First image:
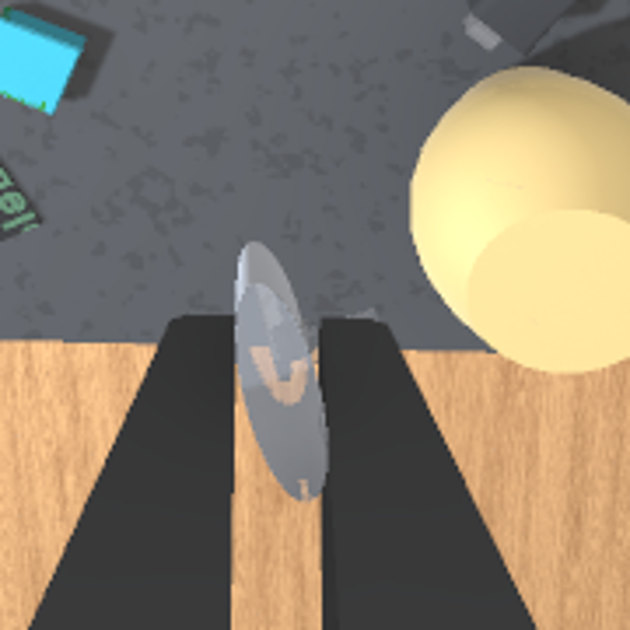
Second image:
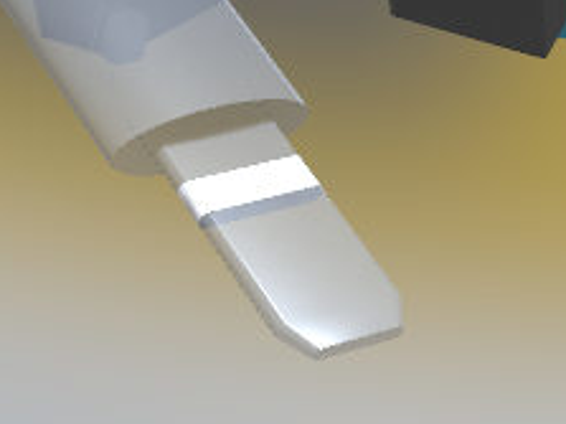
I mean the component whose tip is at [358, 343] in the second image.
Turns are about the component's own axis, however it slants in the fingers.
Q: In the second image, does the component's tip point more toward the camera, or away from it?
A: toward

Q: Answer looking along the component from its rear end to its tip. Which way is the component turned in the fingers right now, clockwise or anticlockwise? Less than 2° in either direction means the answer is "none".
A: anticlockwise

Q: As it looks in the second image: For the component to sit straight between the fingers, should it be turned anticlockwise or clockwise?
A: anticlockwise

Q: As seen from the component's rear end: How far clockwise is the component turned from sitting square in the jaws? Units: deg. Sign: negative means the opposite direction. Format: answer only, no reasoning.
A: -17
